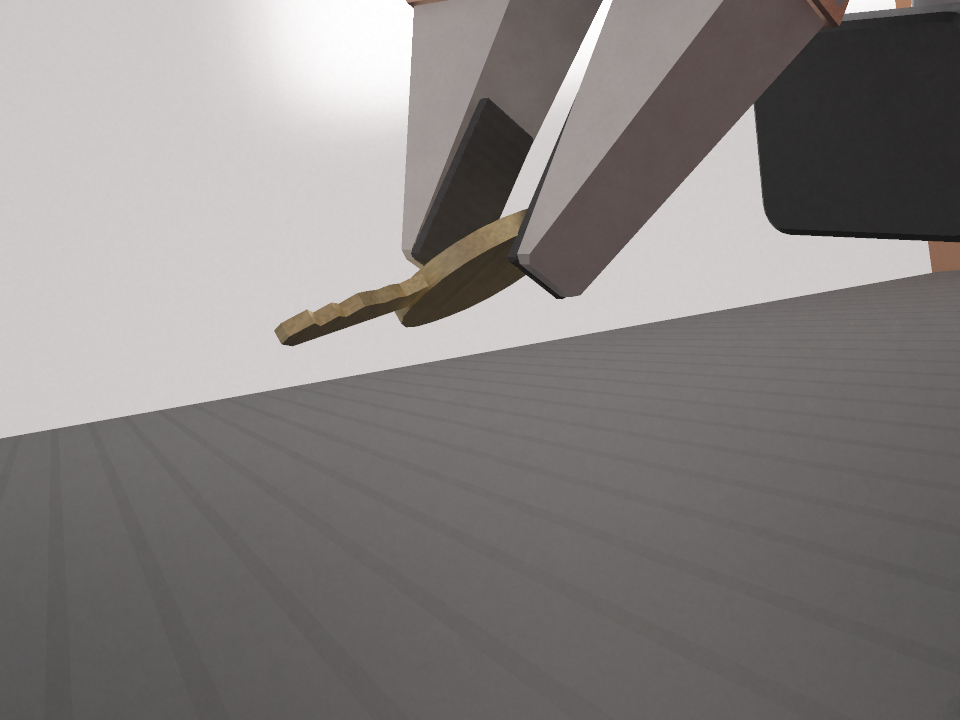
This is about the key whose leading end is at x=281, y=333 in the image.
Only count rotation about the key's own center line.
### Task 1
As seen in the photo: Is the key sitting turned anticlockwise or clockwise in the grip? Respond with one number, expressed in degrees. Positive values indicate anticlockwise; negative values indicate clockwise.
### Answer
31
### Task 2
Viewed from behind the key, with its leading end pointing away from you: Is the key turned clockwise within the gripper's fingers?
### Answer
Yes
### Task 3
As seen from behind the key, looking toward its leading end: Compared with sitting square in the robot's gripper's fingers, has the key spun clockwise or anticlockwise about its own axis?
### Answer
Clockwise
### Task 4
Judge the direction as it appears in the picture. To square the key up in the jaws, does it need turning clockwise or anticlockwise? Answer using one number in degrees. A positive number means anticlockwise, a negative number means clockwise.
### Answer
-31
